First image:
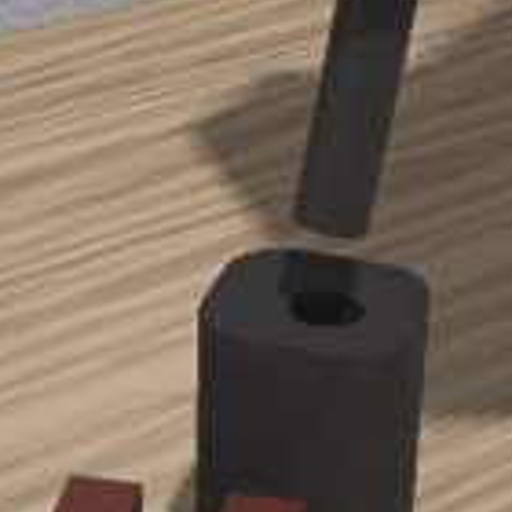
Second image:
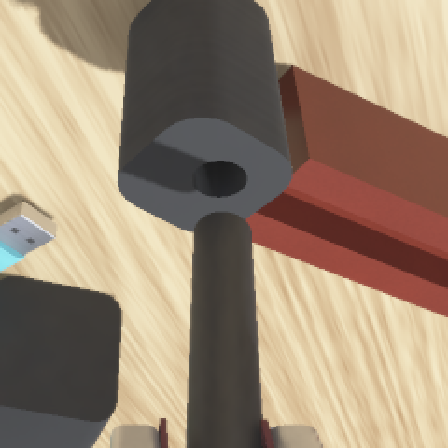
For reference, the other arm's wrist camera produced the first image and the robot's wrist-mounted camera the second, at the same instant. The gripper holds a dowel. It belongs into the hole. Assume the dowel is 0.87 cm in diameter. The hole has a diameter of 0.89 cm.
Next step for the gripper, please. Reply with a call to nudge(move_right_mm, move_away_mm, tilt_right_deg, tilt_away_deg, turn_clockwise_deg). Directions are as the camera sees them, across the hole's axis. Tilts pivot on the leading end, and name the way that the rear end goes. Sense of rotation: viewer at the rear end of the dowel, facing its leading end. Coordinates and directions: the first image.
nudge(0.0, 0.0, -9, -7, 0)
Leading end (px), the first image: [329, 224]
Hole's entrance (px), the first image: [325, 308]
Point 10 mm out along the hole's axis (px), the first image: [329, 230]
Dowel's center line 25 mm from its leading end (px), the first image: [375, 8]
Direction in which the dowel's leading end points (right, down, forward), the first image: [-0.16, 0.93, 0.32]
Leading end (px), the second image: [222, 234]
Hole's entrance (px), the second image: [219, 179]
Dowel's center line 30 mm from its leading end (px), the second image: [224, 413]
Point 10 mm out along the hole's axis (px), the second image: [222, 230]
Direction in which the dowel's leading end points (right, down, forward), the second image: [0.10, -0.49, 0.87]
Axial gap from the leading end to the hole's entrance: 10.7 mm
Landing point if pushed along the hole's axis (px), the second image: [219, 179]
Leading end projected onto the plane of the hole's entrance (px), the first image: [325, 308]
